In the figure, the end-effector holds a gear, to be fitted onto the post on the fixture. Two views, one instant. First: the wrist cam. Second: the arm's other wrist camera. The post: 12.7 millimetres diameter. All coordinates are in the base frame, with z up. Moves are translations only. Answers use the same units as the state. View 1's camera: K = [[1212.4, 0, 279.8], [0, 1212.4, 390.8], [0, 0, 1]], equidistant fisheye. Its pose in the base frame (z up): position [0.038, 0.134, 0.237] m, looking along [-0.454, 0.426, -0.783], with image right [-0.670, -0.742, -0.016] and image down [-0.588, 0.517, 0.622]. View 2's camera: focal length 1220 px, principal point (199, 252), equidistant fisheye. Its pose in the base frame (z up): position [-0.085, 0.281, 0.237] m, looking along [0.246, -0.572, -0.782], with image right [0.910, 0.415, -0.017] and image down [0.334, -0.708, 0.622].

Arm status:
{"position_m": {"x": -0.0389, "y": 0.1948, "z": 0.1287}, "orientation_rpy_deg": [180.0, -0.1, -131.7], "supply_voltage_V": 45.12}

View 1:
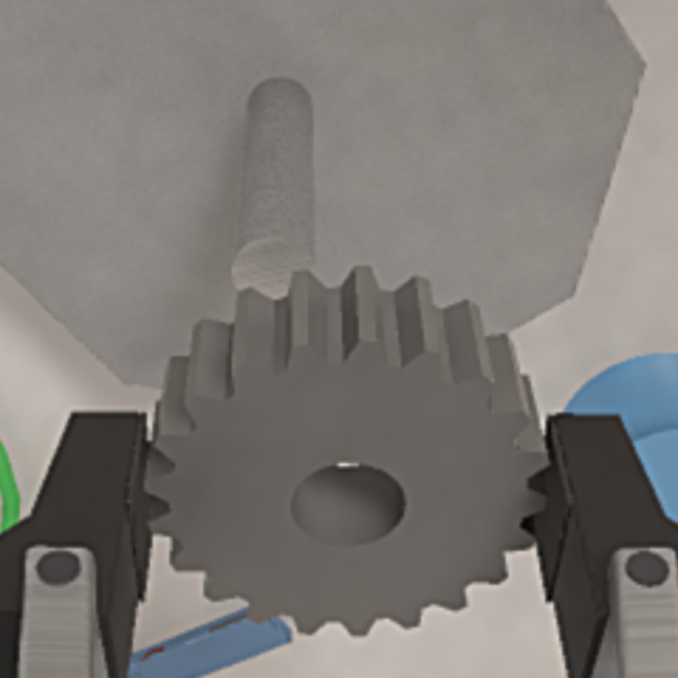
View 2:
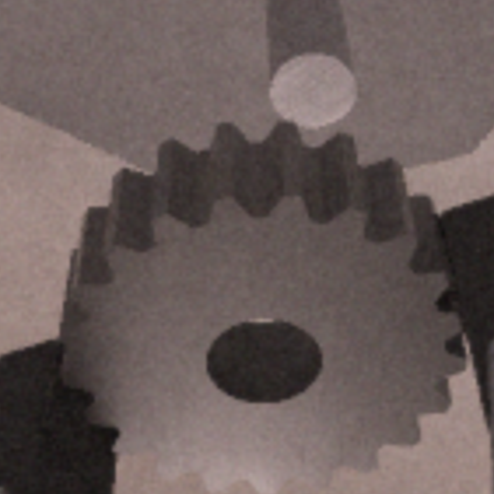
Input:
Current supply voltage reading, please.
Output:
45.12 V

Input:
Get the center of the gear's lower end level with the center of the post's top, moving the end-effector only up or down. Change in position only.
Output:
{"x": 0.0000, "y": 0.0000, "z": -0.0374}
